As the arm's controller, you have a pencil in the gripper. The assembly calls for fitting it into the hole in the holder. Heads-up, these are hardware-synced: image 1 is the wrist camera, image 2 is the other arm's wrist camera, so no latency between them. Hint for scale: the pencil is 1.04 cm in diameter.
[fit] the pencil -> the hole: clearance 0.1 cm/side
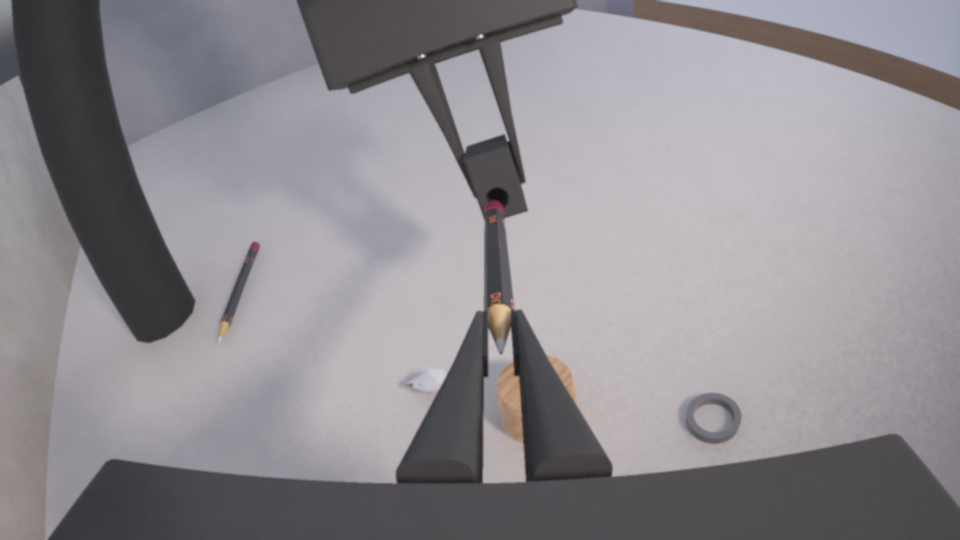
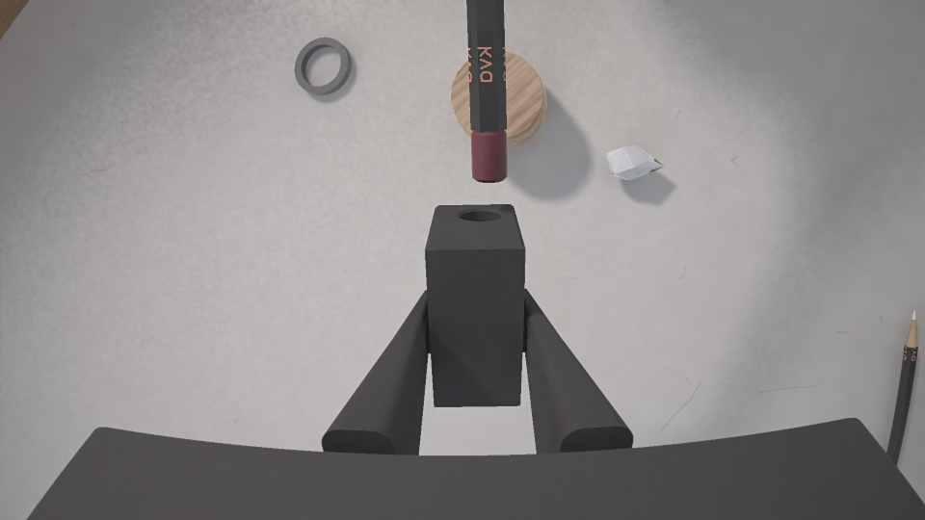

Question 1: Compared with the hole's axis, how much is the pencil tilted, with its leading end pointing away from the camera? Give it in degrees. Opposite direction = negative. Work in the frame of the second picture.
0

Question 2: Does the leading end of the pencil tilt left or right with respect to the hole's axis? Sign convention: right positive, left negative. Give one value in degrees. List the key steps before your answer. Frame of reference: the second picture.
Leading end at [489, 179]
30 mm back along its center line: [487, 77]
If it were straight, that would be at [488, 77]
The difference has a component of 0.7 px left
At about 3.53 px/mm, that's 0.7 / 3.53 = 0.2 mm
Its rear end leans asin(0.2 / 30) = 0° that way
So: 0

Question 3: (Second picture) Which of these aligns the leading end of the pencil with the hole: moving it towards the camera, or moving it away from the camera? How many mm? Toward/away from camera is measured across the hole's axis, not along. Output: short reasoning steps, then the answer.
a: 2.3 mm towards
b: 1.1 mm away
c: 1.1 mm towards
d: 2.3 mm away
The second picture: leading end at [489, 179], hole at [480, 214]
The first picture: leading end at [493, 209], hole at [497, 199]
Let g be the gap along the axis, d the offset away from the second picture's camera, and s the offset to the right in the second picture
s ≈ 2.9 mm
In the second picture it looks 10.2 mm out along the axis: 0.96 g + 0.28 d = 10.2
In the first picture it looks 5.3 mm out along the axis: 0.25 g + 0.94 d + 0.22 s = 5.3
Solving: g = 10.0 mm, d = 2.3 mm
So: a
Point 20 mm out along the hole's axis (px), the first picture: [497, 208]
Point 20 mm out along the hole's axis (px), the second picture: [479, 147]
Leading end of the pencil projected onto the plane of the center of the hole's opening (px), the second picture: [490, 212]
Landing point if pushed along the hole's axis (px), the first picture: [493, 204]
